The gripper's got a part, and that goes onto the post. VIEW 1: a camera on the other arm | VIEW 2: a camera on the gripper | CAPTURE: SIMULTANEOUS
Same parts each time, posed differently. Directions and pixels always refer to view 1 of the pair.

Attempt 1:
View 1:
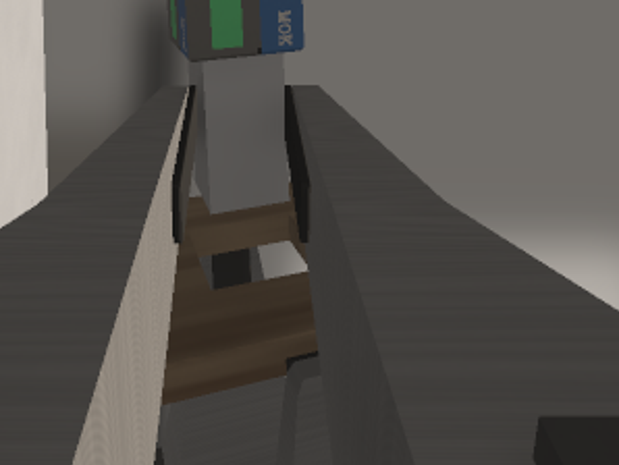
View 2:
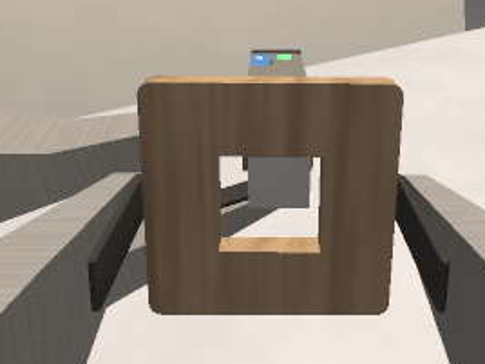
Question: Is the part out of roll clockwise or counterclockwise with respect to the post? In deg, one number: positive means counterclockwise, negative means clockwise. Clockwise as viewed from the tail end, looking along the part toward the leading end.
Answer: 0.0
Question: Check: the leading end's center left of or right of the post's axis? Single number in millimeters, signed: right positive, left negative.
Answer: 2.1
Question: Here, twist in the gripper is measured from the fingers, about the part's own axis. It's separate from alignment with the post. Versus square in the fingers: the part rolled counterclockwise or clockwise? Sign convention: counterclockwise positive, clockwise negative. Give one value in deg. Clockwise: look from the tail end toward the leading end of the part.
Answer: 0.0
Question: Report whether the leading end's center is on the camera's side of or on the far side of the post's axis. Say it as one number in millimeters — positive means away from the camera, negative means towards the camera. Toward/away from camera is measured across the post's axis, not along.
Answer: -1.7
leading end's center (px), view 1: (254, 247)

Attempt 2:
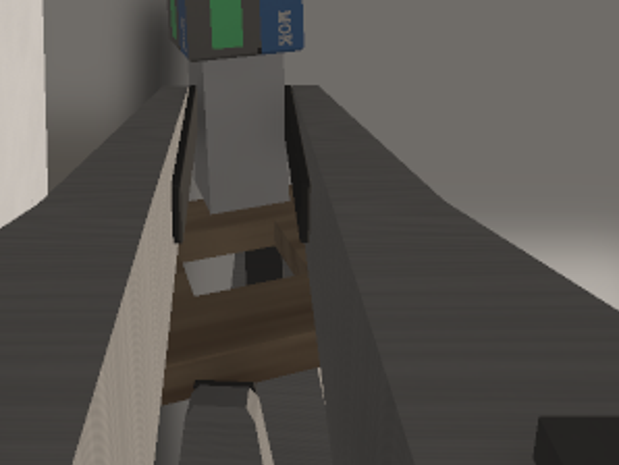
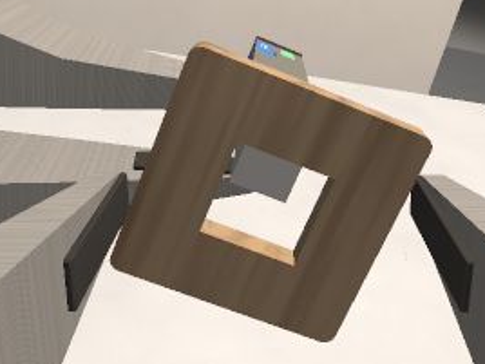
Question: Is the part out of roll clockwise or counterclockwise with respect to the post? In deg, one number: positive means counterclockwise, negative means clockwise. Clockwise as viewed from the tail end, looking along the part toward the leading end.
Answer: 0.0
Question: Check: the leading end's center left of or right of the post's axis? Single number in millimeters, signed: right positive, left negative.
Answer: -0.9
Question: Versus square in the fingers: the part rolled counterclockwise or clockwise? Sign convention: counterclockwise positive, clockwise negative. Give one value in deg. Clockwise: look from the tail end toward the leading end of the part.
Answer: -22.1
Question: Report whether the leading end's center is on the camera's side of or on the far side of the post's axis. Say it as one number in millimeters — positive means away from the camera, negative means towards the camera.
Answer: -0.3
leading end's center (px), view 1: (238, 253)

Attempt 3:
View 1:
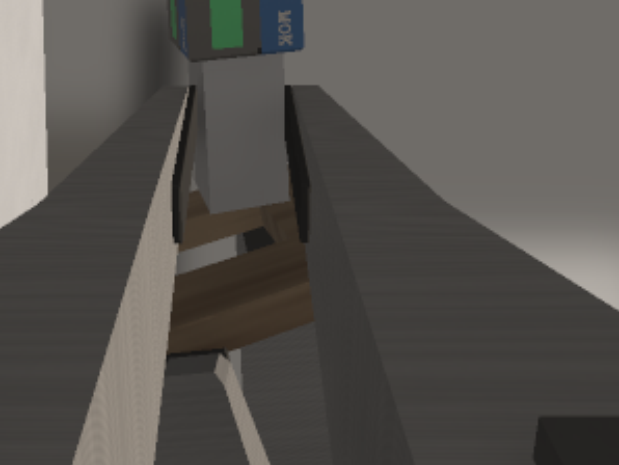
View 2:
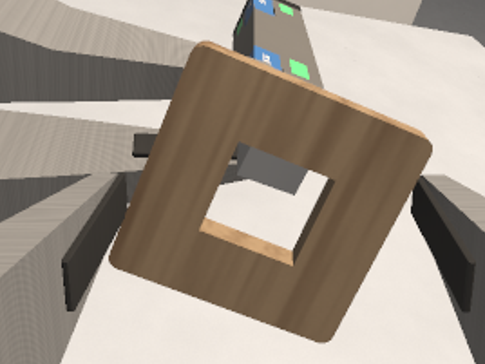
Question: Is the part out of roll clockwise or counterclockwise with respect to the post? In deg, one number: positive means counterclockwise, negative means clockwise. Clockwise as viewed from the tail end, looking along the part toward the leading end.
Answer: 0.5
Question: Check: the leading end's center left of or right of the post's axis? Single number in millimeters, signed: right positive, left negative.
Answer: -4.2
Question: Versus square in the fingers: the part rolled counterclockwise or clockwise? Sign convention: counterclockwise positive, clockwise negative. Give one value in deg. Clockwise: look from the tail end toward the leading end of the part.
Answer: -23.0
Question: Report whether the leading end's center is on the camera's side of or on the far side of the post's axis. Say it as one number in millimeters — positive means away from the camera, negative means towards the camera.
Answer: -2.1
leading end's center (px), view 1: (219, 233)

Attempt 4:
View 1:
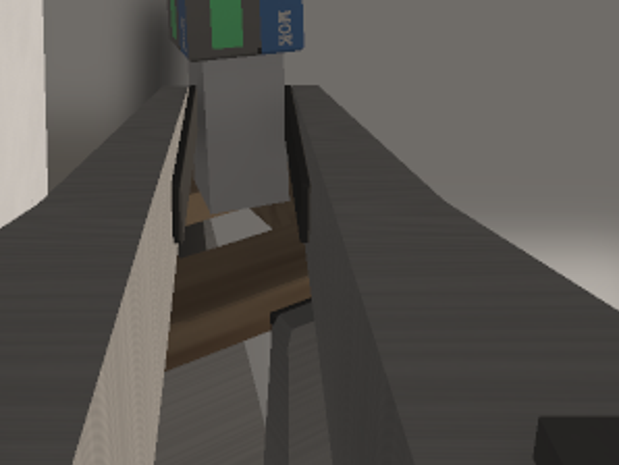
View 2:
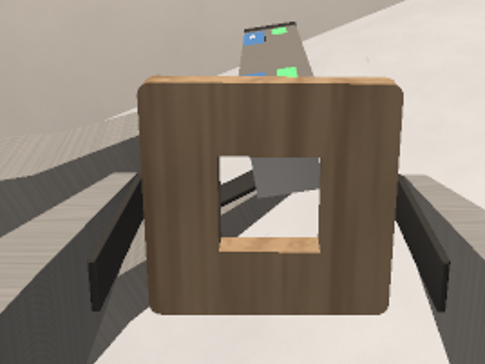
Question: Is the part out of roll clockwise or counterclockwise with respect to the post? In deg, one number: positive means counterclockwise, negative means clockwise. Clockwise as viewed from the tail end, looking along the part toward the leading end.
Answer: -9.2
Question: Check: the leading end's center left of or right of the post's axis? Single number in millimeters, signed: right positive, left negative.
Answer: -4.4
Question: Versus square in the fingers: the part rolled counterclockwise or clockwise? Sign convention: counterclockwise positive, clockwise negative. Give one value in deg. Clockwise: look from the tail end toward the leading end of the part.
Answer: 0.0
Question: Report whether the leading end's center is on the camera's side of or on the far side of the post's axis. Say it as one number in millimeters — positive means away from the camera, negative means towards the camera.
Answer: -5.4
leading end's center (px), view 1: (216, 214)

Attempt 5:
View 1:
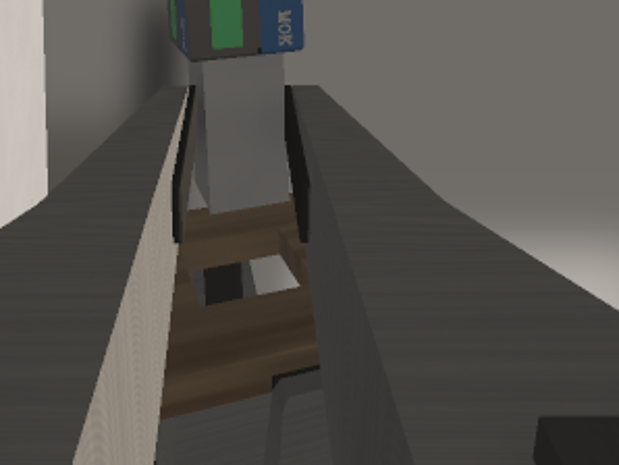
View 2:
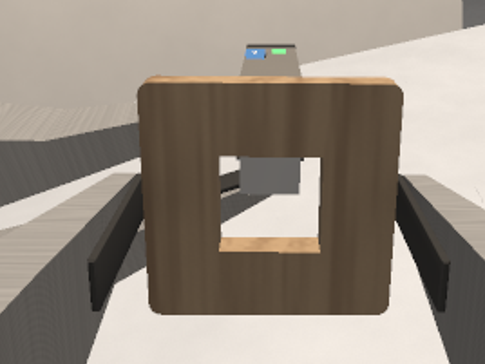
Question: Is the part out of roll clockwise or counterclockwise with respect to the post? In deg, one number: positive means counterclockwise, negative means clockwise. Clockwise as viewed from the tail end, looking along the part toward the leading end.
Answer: 0.0
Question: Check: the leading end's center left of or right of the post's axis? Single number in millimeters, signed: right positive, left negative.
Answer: 0.0
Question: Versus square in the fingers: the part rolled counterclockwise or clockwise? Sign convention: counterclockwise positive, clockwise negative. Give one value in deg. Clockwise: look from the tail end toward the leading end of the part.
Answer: 0.0
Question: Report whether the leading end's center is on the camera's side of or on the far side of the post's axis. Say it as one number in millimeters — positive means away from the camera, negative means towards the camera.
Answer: 0.0
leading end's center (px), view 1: (243, 263)
